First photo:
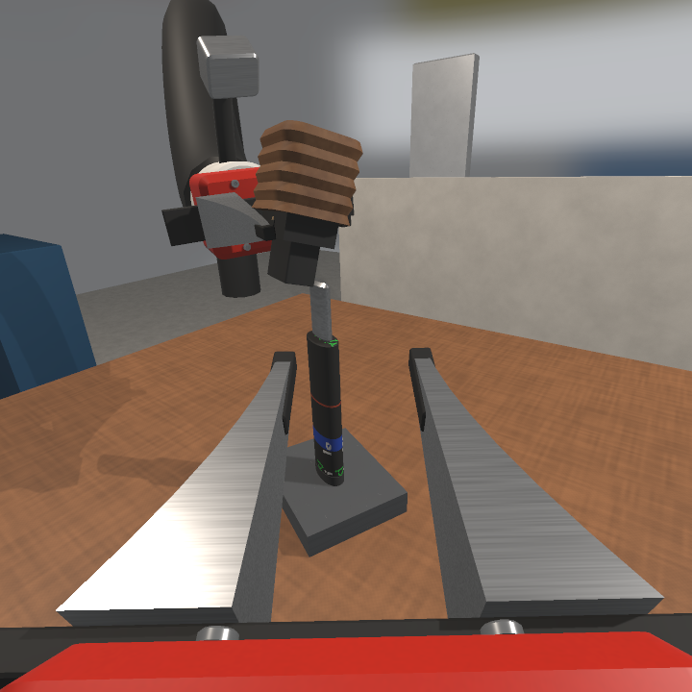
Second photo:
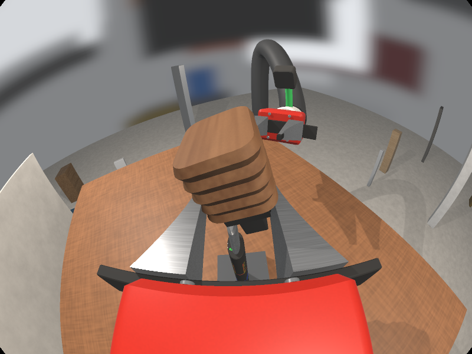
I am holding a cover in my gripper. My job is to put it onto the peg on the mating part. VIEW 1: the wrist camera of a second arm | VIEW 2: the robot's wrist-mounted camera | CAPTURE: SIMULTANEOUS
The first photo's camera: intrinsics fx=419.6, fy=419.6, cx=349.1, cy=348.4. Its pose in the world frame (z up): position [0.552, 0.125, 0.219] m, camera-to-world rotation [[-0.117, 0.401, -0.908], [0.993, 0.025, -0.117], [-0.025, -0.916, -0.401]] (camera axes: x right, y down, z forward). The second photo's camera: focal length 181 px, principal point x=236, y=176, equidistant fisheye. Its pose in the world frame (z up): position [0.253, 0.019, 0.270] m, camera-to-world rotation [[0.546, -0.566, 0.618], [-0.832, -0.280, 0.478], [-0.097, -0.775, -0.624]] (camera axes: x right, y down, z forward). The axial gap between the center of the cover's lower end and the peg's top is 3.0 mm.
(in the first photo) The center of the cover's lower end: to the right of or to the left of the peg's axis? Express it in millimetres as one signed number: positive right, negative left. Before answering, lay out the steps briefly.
Bottom at x=289, y=280, peg at x=319, y=280
Gap along the axis ≈ 3.0 mm
Pushed straight on, it lands at x=290, y=285
Its miss has a component of 29.3 px left
Scale that way ≈ 1.76 px/mm
Offset = 29.3 / 1.76 = 16.6 mm
=> -16.6
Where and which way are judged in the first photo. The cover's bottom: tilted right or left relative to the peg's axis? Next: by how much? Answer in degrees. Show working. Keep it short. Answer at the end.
Bottom at x=289, y=280
50 mm back along its center line: x=303, y=186
If it were straight, that would be at x=281, y=184
The difference has a component of 21.9 px right
At about 1.94 px/mm, that's 21.9 / 1.94 = 11.3 mm
Its top leans asin(11.3 / 50) = 13° that way, so its bottom points left
=> left, 13 degrees
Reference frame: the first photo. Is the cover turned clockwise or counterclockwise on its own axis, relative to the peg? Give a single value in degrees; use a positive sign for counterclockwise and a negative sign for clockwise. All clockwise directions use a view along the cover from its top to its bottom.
-2
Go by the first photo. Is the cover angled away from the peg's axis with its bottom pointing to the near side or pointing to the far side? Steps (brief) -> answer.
If it were straight, the cover would be seen about 76° from end-on
It's seen about 84° from end-on
Its top leans 84 - 76 = 8° to the far side, so its bottom points to the near side
=> near side
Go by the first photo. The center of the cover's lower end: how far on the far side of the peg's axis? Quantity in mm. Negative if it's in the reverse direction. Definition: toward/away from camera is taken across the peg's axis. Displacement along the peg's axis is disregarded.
-8.9
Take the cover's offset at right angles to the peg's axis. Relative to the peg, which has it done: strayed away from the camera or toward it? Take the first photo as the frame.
toward
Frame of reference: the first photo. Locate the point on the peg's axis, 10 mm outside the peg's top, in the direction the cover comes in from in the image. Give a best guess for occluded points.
x=318, y=262
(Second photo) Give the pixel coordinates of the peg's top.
x=231, y=221
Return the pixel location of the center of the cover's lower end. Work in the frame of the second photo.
x=255, y=214
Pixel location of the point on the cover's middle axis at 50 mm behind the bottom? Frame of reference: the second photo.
x=230, y=166
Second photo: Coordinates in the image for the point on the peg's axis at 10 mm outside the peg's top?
x=229, y=213
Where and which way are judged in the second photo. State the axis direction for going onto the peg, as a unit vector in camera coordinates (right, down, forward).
[0.10, 0.78, 0.62]
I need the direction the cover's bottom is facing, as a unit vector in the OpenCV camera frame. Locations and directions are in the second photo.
[0.35, 0.70, 0.63]
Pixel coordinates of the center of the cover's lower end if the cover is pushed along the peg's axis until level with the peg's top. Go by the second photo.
x=255, y=217
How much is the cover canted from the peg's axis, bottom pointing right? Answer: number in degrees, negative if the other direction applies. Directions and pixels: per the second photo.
15
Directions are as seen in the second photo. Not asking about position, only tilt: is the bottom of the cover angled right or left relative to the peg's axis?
right
